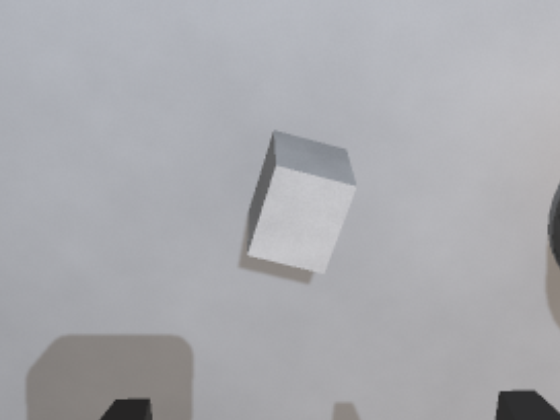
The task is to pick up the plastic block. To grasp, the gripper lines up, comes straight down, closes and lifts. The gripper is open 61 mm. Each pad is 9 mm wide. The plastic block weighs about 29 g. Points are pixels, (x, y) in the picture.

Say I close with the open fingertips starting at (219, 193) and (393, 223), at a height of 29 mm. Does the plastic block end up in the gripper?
Yes.
